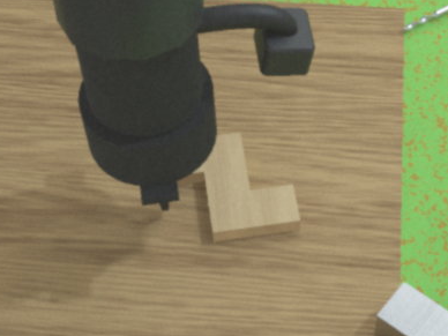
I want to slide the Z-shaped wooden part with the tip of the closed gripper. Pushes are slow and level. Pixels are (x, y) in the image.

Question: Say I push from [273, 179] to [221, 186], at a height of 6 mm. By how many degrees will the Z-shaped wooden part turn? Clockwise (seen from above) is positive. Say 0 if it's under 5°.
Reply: 0

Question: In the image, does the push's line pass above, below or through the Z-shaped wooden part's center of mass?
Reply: Through it

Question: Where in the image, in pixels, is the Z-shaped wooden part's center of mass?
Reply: [227, 185]

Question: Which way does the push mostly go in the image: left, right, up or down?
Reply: left
